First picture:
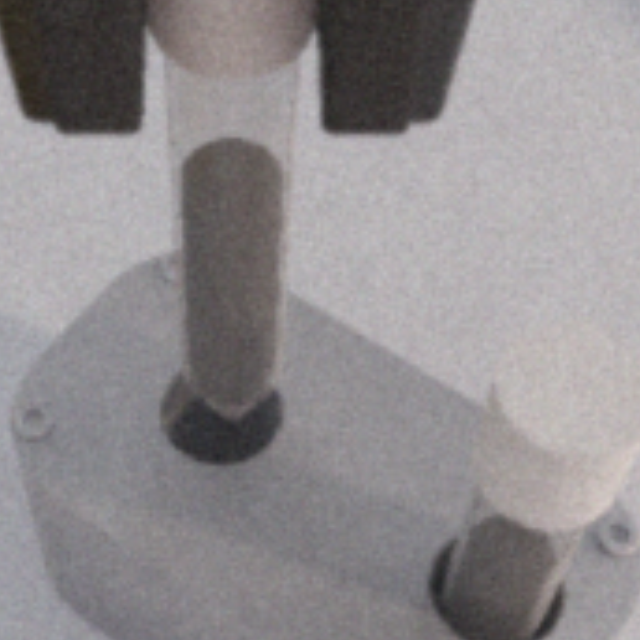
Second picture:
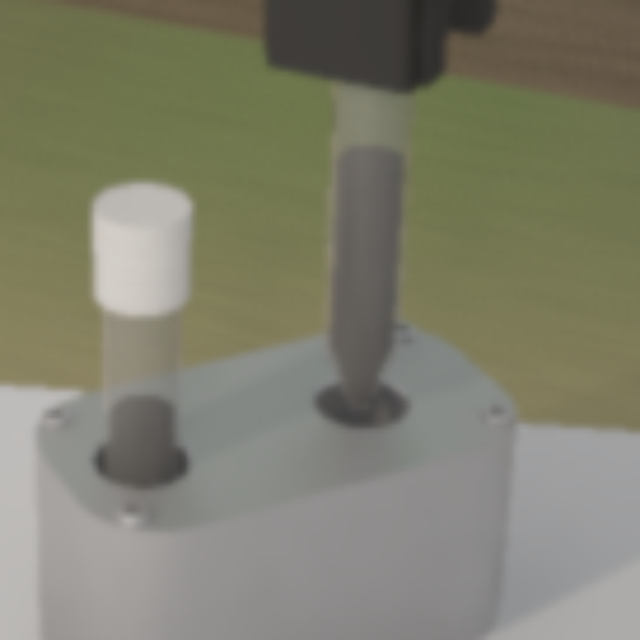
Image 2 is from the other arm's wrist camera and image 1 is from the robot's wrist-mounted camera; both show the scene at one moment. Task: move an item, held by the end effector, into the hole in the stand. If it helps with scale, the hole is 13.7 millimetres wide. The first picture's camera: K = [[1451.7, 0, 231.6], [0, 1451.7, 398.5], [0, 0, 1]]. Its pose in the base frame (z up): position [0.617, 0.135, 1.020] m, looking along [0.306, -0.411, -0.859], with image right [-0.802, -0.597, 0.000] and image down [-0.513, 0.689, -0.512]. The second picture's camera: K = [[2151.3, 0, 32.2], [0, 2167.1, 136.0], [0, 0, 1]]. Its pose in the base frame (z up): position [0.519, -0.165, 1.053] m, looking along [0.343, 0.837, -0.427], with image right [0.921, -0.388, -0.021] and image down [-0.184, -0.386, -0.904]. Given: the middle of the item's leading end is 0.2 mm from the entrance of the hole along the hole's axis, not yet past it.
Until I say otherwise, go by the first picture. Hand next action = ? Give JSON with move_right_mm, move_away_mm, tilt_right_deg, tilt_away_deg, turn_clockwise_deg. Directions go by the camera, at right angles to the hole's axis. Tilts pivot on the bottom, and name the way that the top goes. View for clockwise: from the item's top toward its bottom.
{"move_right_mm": -1.2, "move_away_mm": 0.1, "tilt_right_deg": 0, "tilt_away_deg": 0, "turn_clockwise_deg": 0}
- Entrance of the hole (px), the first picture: (220, 409)
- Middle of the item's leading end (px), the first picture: (231, 409)
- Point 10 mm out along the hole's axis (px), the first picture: (220, 361)
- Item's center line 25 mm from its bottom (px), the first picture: (231, 279)
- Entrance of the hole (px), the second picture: (361, 402)
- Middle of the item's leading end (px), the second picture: (358, 405)
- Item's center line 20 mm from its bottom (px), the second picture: (364, 286)
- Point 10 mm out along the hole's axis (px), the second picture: (364, 343)
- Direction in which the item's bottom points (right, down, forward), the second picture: [0.02, 0.90, 0.43]
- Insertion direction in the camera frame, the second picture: [0.02, 0.90, 0.43]
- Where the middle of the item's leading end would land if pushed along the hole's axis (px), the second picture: (358, 406)
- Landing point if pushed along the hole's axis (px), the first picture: (231, 409)
